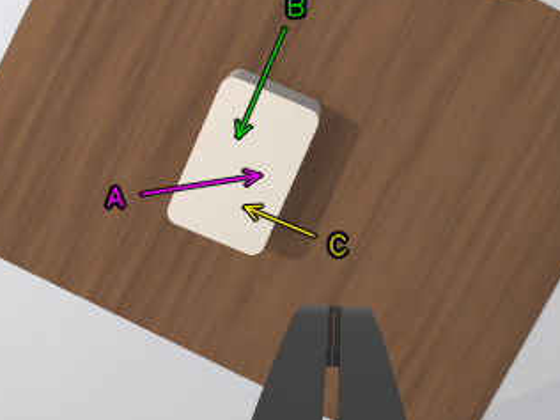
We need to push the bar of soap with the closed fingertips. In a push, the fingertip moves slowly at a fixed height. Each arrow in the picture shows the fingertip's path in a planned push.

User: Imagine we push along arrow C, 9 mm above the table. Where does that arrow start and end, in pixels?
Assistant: From [314, 236] to [245, 207]

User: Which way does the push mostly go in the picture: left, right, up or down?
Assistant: left

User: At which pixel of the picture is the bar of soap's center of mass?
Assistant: [246, 159]

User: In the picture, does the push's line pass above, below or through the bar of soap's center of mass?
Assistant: Below it

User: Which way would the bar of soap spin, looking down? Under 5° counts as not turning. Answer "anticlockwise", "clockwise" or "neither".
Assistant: clockwise
